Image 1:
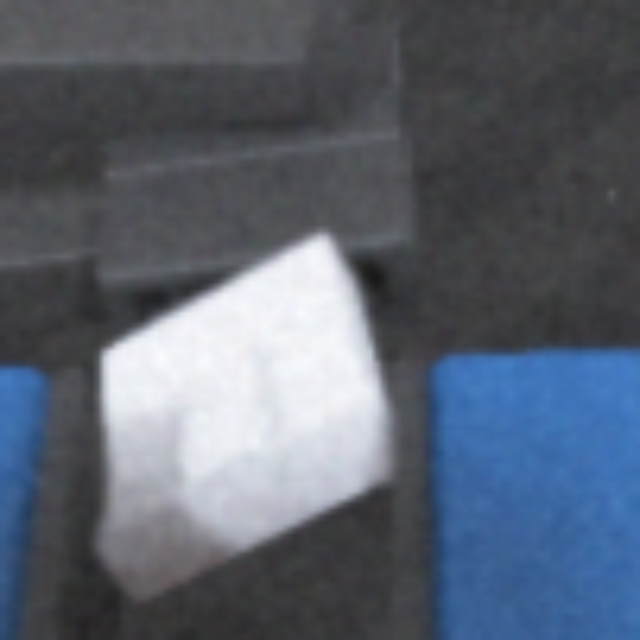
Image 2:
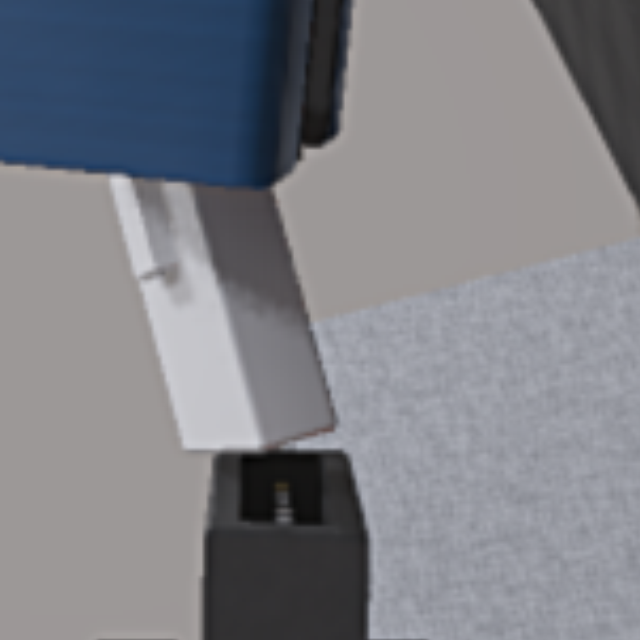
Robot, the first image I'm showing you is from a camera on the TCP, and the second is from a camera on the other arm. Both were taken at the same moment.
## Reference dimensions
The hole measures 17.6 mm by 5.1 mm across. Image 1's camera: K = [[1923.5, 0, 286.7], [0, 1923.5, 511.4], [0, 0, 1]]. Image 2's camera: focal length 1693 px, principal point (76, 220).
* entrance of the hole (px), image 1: (261, 303)
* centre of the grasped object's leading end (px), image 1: (228, 319)
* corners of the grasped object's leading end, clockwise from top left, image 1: (101, 352), (324, 232), (356, 285), (136, 402)
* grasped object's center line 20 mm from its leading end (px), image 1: (250, 473)
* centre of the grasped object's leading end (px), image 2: (257, 443)
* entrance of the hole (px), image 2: (284, 484)
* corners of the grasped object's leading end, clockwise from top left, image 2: (184, 455), (253, 436), (342, 429), (261, 451)
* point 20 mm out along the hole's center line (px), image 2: (295, 135)
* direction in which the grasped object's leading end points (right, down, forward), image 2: [0.25, 0.96, -0.10]
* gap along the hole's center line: 2.7 mm
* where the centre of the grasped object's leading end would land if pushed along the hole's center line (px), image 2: (255, 491)
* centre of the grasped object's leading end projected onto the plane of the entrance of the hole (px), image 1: (229, 290)
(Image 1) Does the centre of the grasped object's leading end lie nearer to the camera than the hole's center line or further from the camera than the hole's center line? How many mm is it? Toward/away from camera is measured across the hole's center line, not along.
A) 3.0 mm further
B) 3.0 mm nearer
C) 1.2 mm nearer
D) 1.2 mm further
C
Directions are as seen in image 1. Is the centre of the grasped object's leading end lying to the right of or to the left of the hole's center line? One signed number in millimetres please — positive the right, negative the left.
-2.2
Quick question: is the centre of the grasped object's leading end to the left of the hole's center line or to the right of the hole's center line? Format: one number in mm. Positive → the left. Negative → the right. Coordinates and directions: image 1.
2.2
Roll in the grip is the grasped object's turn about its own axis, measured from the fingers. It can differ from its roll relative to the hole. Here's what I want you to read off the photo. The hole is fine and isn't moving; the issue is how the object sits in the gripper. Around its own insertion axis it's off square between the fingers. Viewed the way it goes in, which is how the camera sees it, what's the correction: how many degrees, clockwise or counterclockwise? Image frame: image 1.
25 degrees clockwise
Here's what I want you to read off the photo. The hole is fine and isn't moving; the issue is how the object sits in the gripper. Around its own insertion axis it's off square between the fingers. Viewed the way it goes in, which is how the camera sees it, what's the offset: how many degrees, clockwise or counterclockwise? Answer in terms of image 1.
25 degrees counterclockwise
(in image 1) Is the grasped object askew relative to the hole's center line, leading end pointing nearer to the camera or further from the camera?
further
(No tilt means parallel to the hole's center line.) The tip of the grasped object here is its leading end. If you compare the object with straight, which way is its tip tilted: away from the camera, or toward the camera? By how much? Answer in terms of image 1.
Away from the camera, 19 degrees
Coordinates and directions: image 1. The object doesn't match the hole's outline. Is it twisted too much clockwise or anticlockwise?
anticlockwise
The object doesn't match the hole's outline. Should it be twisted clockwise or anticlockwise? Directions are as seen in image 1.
clockwise
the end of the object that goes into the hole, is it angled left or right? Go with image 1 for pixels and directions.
left
